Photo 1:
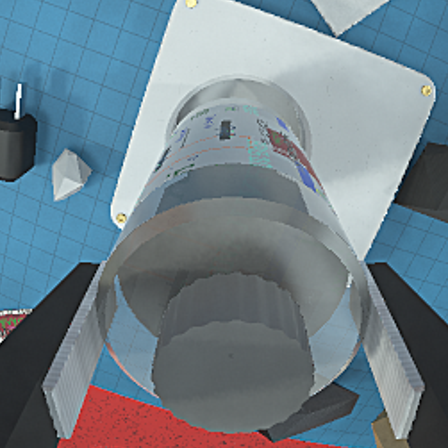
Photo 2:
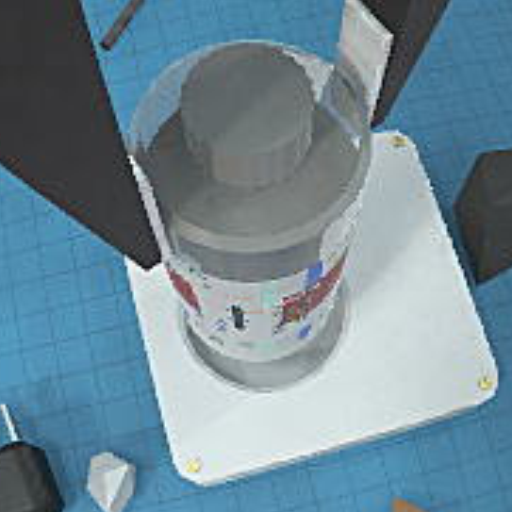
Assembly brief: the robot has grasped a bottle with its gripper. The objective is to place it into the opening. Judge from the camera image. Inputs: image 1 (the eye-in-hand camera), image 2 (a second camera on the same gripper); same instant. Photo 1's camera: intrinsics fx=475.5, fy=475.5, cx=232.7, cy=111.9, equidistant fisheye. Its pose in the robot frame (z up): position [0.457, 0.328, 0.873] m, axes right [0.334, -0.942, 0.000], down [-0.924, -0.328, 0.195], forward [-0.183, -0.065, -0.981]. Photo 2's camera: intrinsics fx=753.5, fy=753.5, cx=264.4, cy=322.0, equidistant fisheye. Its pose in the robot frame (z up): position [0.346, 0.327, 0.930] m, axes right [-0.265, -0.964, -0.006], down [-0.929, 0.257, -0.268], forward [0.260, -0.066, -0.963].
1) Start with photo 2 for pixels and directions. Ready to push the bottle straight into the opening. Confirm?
Yes. It's lined up and straight, so guide it straight in.
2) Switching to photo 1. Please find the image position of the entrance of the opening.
(238, 148)
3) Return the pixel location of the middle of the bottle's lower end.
(233, 163)
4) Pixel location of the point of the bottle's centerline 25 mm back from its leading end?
(233, 189)
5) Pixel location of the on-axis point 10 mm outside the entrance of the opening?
(238, 155)
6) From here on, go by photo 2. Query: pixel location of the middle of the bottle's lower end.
(256, 287)
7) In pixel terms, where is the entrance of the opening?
(263, 306)
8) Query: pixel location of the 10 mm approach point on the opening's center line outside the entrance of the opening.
(263, 296)
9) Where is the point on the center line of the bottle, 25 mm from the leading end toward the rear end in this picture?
(255, 257)
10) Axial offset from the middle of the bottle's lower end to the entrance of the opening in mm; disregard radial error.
21 mm
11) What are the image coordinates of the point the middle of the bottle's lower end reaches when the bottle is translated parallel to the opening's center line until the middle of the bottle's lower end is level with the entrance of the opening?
(258, 308)
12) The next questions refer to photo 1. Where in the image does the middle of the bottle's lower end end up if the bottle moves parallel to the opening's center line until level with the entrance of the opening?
(233, 146)
